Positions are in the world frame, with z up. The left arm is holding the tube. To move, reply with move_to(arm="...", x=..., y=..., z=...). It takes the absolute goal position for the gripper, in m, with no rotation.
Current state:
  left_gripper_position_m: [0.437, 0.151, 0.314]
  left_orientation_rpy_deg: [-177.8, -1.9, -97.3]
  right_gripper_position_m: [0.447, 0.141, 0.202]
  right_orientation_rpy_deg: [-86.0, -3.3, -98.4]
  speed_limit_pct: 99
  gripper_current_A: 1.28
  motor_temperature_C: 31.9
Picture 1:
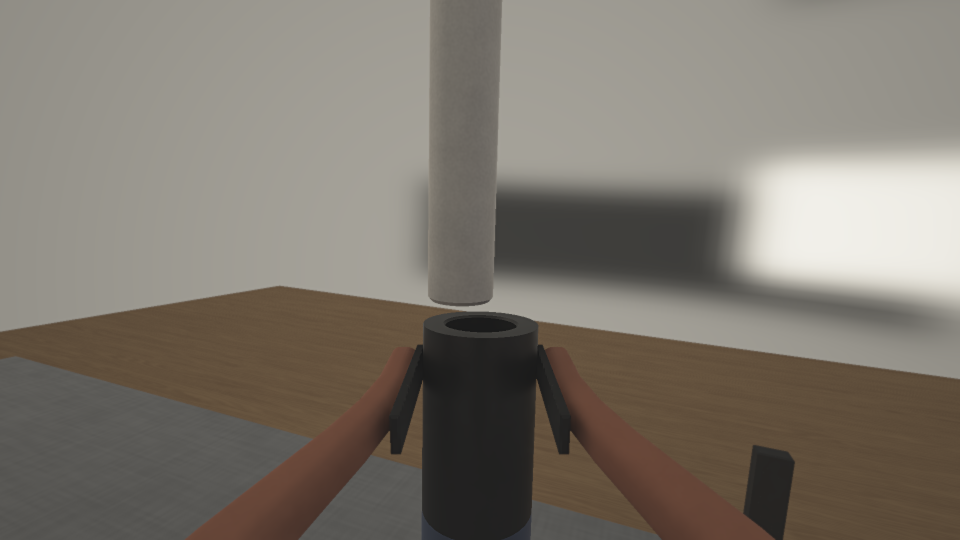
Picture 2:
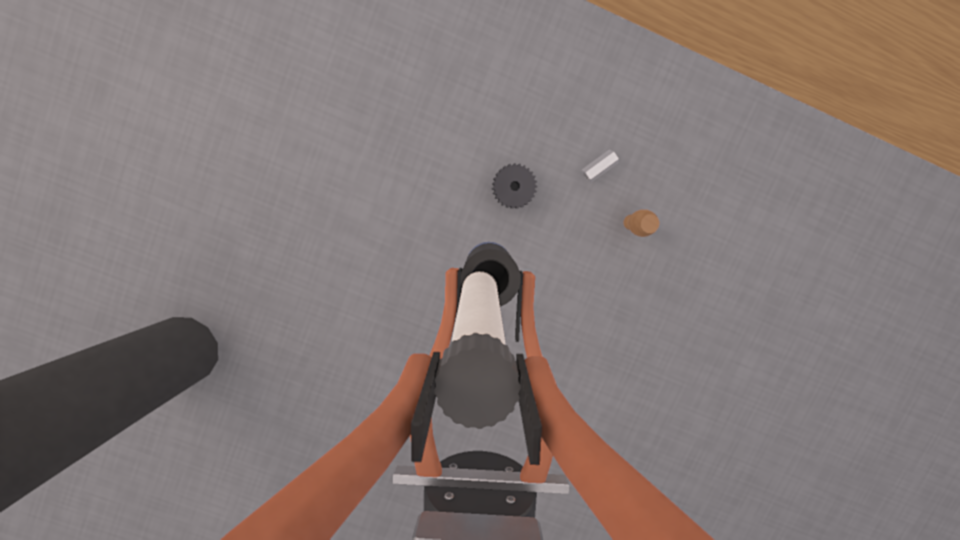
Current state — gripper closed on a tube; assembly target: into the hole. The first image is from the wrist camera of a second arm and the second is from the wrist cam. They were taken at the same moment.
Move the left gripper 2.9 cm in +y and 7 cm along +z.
move_to(arm="left", x=0.437, y=0.180, z=0.384)
